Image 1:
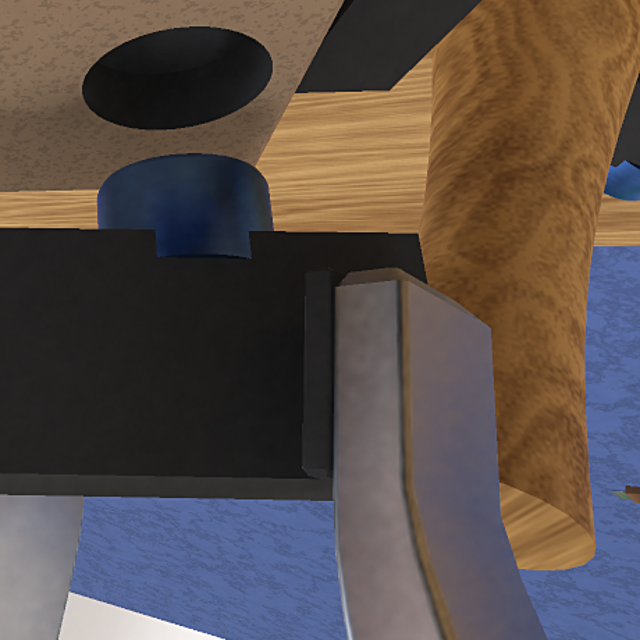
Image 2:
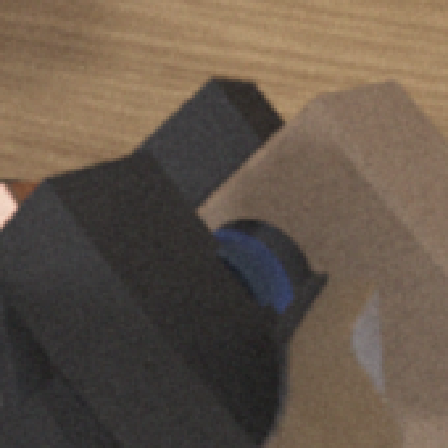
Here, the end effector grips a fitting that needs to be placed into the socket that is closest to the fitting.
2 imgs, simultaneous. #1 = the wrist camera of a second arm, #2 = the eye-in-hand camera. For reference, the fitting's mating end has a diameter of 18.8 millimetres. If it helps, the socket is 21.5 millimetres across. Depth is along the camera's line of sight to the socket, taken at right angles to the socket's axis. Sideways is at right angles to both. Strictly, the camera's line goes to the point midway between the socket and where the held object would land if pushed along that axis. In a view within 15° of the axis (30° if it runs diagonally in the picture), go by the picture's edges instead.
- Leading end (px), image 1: [180, 188]
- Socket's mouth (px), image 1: [176, 82]
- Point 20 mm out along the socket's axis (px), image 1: [199, 243]
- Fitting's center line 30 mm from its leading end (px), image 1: [202, 463]
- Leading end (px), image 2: [235, 290]
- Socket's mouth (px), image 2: [255, 283]
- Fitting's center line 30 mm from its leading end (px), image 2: [128, 358]
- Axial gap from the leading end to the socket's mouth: 11.6 mm
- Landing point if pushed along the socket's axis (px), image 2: [271, 271]
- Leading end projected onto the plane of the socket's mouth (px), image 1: [168, 100]
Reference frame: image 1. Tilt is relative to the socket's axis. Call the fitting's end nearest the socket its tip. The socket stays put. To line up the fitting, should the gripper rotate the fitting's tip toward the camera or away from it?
Rotate the tip 2° away from the camera.
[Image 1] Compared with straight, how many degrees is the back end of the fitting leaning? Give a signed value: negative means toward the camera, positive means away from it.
+2°
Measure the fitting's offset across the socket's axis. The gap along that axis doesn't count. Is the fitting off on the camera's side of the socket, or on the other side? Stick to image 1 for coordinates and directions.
the other side
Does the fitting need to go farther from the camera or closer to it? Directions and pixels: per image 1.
Closer to the camera, by 3.7 mm.
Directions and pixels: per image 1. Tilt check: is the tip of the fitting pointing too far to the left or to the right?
right
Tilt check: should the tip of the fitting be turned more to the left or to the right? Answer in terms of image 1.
left
